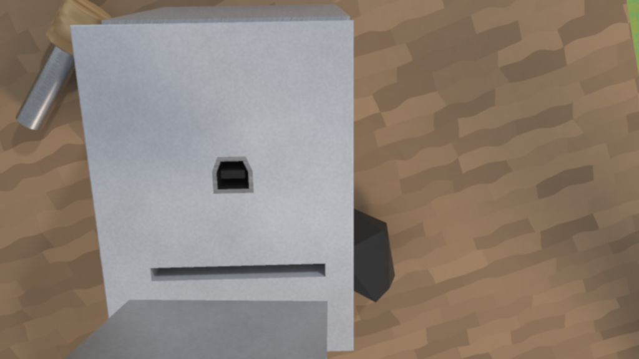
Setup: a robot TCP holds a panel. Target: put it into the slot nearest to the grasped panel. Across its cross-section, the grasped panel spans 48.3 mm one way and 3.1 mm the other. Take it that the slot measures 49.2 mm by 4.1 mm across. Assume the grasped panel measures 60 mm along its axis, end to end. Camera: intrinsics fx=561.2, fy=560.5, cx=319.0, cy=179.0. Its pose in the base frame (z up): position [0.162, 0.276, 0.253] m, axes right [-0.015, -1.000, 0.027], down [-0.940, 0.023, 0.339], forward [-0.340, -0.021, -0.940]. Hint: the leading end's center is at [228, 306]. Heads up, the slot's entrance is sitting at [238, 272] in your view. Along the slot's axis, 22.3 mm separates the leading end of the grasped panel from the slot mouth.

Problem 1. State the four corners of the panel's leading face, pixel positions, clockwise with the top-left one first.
[129, 299], [327, 300], [327, 313], [130, 311]

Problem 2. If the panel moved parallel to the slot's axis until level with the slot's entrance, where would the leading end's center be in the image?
[238, 267]

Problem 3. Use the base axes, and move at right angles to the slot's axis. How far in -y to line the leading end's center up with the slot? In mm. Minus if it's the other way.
-0.2

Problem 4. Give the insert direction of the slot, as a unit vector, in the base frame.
[-0.07, 0.00, -1.00]

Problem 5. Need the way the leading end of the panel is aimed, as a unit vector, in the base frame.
[-0.24, -0.04, -0.97]

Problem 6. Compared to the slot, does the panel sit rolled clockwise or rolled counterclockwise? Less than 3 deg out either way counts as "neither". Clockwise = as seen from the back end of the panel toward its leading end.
neither

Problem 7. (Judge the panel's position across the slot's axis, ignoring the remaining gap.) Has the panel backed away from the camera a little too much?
No

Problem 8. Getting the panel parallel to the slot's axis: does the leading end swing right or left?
left

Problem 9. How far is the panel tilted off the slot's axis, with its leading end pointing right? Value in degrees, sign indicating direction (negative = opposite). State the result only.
5

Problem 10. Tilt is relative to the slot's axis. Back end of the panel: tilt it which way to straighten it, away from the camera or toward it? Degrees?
Away from the camera, 8°

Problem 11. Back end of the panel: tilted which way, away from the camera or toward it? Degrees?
Toward the camera, 8°

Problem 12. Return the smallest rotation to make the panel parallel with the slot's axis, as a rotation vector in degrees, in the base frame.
[2, -9, 0]
